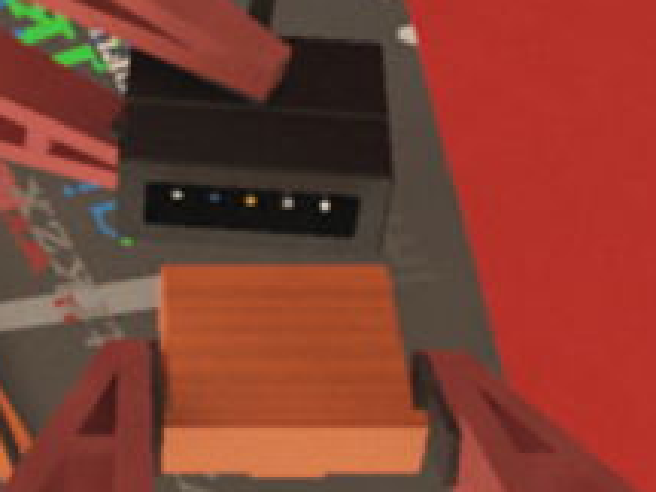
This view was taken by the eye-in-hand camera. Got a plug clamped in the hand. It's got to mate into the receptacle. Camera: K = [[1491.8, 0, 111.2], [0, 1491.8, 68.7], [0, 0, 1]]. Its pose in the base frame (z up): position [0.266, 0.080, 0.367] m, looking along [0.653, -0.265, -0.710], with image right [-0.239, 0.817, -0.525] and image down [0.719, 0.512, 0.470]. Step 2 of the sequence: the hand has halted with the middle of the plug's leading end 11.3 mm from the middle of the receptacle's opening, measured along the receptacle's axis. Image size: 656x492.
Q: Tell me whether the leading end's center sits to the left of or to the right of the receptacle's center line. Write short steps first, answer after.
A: Leading end at (271, 284), receptacle at (250, 210)
Gap along the axis ≈ 11.3 mm
Pushed straight in, it lands at (271, 208)
Its miss has a component of 20.8 px right
Scale that way ≈ 8.89 px/mm
Offset = 20.8 / 8.89 = 2.3 mm
Final answer: Right

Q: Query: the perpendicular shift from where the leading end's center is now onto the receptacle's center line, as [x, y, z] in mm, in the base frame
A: [1.1, -1.9, 1.0]

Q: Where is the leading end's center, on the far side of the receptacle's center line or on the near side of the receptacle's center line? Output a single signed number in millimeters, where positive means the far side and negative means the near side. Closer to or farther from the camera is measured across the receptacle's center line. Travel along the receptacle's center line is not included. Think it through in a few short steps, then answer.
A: Leading end at (271, 284), receptacle at (250, 210)
Gap along the axis ≈ 11.3 mm
Pushed straight in, it lands at (271, 208)
Its miss has a component of 2.5 px to the near side
Scale that way ≈ 6.14 px/mm
Offset = 2.5 / 6.14 = 0.4 mm
Final answer: -0.4
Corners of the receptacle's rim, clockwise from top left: (144, 181), (362, 196), (354, 239), (142, 223)
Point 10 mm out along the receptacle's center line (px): (249, 277)
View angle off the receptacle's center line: 46°
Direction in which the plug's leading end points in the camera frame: [-0.01, -0.65, 0.76]
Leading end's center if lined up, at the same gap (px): (249, 286)
